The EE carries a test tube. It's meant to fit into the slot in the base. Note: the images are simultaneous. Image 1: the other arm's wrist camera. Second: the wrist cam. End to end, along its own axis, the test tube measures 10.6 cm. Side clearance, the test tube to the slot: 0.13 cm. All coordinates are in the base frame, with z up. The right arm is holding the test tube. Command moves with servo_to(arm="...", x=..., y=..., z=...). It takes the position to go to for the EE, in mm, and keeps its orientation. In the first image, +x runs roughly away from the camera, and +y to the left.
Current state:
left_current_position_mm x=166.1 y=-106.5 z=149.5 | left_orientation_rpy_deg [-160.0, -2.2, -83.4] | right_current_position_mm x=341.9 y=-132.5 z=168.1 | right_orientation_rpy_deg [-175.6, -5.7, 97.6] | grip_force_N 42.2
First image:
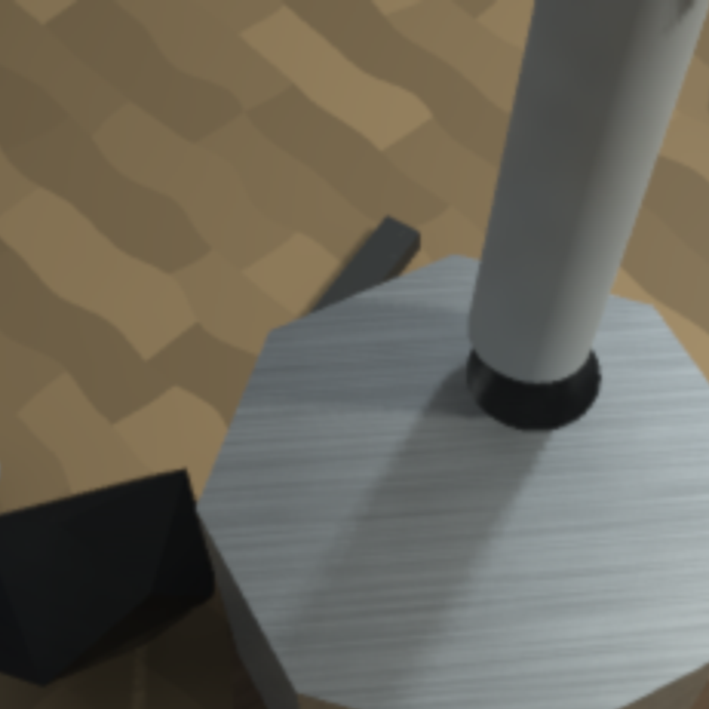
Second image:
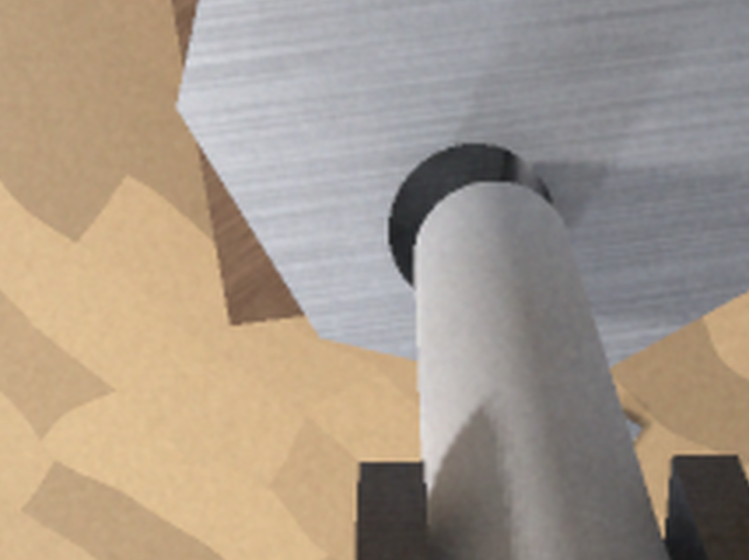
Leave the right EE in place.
servo_to(arm="right", x=341.9, y=-132.5, z=168.1)
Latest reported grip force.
42.2 N
